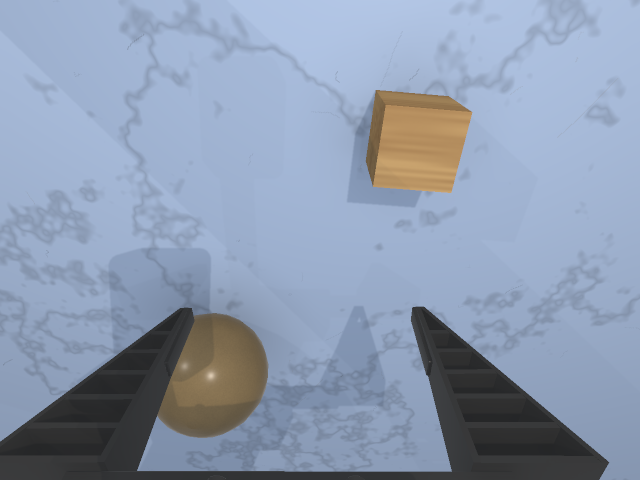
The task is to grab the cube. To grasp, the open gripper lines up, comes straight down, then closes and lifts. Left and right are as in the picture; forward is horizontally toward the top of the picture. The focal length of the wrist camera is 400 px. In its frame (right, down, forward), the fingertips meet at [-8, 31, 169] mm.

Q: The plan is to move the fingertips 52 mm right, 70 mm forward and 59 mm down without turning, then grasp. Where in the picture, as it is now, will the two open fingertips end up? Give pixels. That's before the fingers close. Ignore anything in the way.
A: [317, 113] and [517, 111]

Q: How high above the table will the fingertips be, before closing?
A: 11 mm

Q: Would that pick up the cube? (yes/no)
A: yes
